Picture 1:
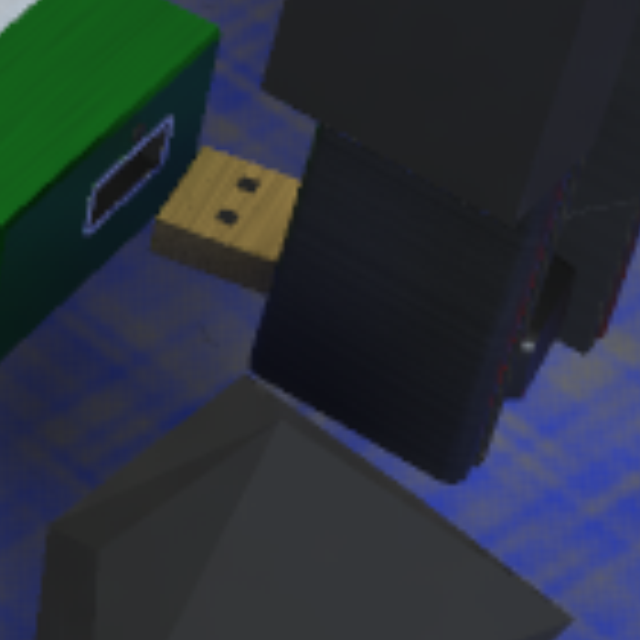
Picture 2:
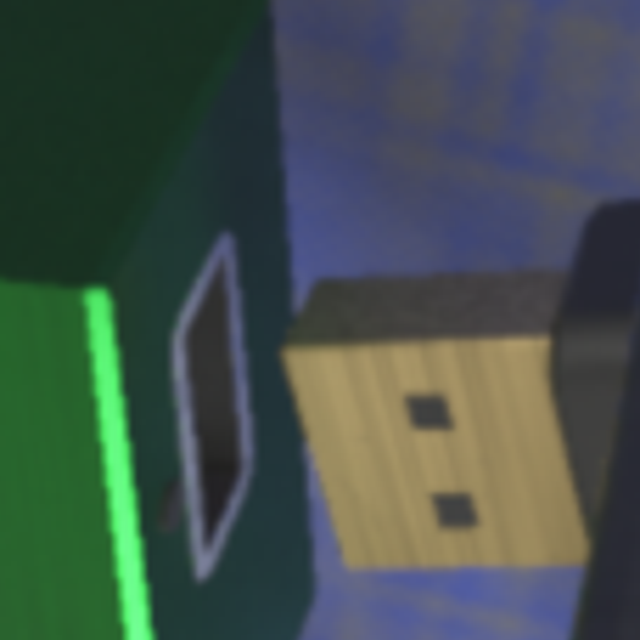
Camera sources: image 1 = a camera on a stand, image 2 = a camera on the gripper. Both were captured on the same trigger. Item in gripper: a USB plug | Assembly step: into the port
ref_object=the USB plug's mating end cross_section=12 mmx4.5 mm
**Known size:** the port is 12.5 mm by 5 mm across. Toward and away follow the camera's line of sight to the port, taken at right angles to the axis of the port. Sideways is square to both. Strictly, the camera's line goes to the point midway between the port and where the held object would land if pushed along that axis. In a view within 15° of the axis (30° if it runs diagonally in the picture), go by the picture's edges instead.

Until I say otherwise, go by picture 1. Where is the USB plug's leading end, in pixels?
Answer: [175, 198]
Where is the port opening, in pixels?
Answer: [128, 175]
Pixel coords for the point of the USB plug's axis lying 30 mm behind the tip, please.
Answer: [487, 312]
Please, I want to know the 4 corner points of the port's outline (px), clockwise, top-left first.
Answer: [95, 188], [168, 121], [160, 162], [88, 229]
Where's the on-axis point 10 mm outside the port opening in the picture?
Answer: [221, 223]
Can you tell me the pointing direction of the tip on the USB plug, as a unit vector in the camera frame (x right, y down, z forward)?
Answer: [-0.87, -0.34, 0.35]
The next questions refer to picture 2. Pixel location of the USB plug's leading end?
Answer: [328, 424]
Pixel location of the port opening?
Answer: [213, 406]
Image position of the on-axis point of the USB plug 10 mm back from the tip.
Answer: [555, 417]
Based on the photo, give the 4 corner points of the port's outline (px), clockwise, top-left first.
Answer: [223, 249], [244, 470], [204, 562], [180, 335]
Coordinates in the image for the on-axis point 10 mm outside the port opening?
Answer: [443, 431]
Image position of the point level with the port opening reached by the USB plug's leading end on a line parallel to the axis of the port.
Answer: [211, 411]
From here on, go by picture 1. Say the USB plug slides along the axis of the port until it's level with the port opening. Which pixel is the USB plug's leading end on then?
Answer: [128, 173]
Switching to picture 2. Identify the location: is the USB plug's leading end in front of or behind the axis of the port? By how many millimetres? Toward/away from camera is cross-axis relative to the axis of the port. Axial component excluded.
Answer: 0 mm
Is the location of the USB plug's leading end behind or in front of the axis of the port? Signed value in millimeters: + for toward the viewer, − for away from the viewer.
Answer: 0
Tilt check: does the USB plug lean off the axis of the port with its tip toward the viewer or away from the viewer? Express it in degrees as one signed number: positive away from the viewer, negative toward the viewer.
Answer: 7.8
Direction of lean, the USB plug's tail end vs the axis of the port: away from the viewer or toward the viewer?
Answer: toward
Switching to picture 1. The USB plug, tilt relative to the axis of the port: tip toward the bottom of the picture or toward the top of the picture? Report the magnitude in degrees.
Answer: down, 7.4°
